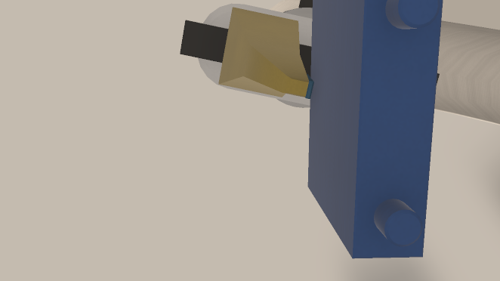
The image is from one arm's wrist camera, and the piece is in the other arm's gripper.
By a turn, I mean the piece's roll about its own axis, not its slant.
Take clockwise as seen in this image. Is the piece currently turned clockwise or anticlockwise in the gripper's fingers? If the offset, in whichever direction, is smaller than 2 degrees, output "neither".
anticlockwise
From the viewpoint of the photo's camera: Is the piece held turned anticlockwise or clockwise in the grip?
anticlockwise
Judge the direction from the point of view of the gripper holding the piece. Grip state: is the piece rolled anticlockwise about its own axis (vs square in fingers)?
no
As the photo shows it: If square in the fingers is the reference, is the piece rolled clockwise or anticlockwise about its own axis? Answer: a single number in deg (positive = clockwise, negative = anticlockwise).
-11
